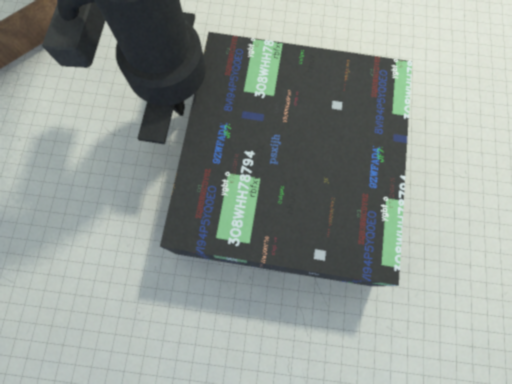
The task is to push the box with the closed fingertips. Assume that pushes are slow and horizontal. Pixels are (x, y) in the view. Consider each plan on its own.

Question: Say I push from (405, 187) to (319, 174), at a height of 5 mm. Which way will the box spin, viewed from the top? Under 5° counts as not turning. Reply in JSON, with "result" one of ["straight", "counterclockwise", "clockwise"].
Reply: {"result": "straight"}

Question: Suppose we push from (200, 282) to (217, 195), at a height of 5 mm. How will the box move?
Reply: It slides, and turns clockwise by about 20° (seen from above).

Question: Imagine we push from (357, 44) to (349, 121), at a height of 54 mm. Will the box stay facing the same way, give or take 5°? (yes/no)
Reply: no

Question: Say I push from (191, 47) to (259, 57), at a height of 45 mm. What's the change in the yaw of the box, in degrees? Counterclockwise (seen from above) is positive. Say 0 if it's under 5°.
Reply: -15

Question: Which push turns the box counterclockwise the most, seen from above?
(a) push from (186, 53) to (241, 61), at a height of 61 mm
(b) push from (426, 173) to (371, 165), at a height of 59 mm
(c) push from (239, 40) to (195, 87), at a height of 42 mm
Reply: (c)

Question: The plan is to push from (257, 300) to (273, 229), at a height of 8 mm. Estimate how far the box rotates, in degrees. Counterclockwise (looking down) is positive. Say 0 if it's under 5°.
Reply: 0

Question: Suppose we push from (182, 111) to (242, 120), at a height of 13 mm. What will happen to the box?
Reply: It slides, and turns clockwise by about 5° (seen from above).
